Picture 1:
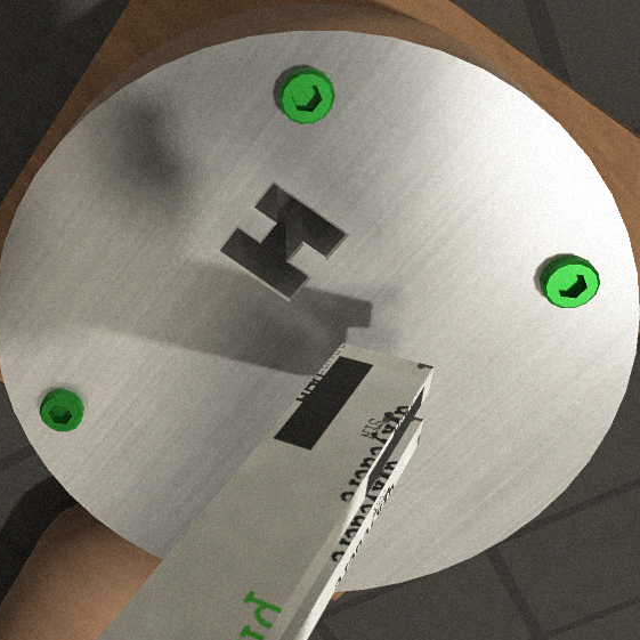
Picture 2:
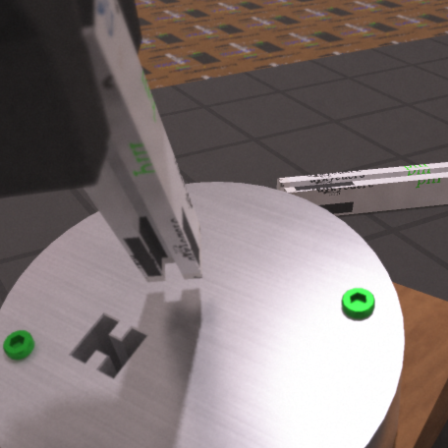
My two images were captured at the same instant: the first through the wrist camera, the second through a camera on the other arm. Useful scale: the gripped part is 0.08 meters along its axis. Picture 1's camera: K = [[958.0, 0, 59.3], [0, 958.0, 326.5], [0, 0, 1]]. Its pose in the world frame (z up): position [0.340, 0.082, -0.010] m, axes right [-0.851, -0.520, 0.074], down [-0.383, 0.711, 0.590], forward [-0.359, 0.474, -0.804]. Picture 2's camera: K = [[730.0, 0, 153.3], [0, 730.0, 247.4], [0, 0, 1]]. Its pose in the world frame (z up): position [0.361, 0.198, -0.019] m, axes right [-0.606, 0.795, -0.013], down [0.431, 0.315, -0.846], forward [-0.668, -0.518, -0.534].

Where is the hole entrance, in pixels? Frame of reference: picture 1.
[281, 243]
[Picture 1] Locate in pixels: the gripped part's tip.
[380, 393]
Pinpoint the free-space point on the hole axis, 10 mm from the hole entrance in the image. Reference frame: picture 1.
[281, 272]
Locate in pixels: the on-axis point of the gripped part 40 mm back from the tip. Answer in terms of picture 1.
[254, 576]
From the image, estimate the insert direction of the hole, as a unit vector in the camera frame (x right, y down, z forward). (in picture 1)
[0.21, -0.43, 0.88]
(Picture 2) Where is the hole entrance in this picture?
[108, 344]
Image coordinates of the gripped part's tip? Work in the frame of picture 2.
[174, 254]
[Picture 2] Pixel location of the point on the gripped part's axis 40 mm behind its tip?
[130, 167]
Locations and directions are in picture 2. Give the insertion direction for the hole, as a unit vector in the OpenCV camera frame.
[0.21, 0.66, 0.72]
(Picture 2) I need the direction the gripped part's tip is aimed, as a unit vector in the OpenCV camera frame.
[0.20, 0.34, 0.92]
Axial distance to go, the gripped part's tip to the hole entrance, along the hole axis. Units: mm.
10 mm
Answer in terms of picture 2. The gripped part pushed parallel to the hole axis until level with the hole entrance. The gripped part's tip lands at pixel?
[183, 285]
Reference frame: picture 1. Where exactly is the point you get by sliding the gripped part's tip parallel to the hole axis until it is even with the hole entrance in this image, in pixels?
[373, 355]
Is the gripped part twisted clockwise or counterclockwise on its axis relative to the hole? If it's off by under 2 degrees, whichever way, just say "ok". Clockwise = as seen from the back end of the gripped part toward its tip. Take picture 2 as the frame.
Counterclockwise
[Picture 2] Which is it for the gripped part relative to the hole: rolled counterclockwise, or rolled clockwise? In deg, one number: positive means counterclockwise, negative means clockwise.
32
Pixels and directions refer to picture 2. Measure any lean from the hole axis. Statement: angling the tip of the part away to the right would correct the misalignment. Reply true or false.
false
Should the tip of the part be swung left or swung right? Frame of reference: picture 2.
It should be swung left.
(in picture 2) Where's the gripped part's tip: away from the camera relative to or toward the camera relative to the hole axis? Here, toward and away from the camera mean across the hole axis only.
Away
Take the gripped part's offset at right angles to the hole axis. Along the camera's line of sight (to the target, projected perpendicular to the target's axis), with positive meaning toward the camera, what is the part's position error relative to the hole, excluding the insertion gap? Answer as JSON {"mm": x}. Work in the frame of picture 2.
{"mm": -8}
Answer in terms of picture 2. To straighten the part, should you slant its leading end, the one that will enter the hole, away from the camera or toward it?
toward
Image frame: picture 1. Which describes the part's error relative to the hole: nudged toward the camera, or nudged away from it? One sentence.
It's nudged away from the camera.
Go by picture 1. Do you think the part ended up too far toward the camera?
No
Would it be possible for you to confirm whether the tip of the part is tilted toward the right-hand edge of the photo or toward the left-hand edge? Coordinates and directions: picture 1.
It is tilted toward the right-hand edge.
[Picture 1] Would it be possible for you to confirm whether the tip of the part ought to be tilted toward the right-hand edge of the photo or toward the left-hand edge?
It ought to be tilted toward the left-hand edge.
